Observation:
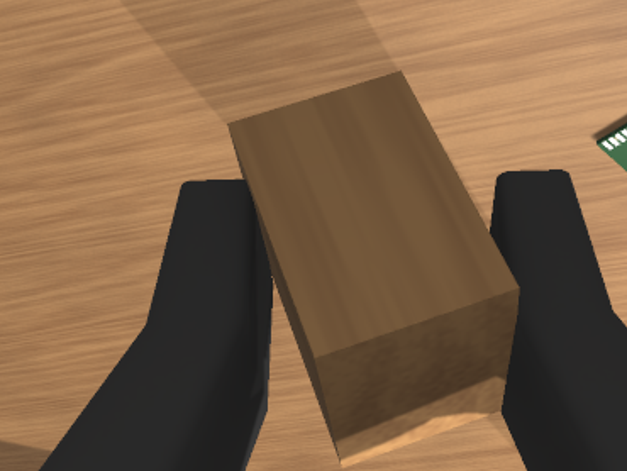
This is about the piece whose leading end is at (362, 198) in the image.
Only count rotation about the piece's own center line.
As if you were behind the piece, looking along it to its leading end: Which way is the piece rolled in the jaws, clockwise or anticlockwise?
Clockwise
